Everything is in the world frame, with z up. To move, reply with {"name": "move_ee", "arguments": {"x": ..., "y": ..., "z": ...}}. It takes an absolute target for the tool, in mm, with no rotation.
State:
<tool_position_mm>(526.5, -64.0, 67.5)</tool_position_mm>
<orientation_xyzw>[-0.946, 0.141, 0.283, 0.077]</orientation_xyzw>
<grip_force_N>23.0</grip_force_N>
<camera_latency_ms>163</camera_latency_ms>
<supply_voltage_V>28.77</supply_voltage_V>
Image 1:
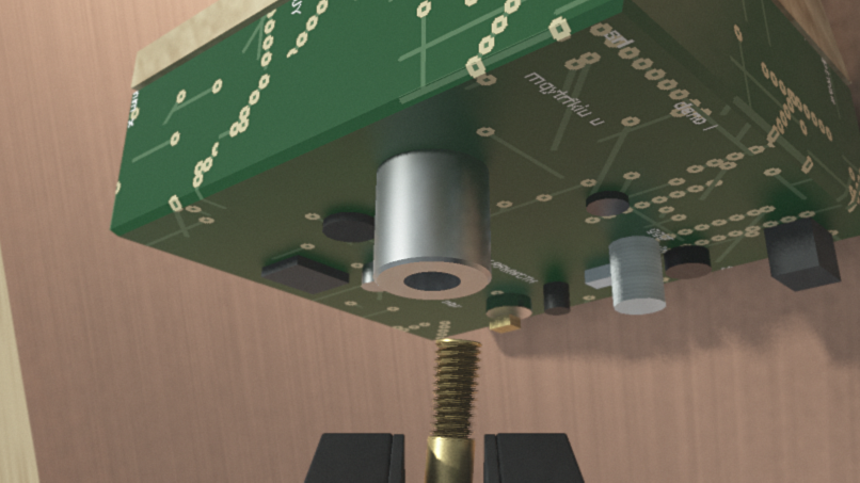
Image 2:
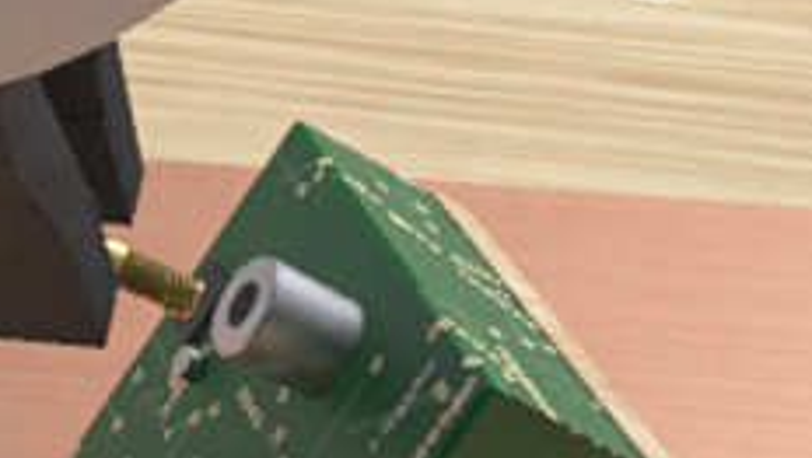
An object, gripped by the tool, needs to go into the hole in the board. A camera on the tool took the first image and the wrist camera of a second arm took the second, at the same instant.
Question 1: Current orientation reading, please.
[-0.946, 0.141, 0.283, 0.077]
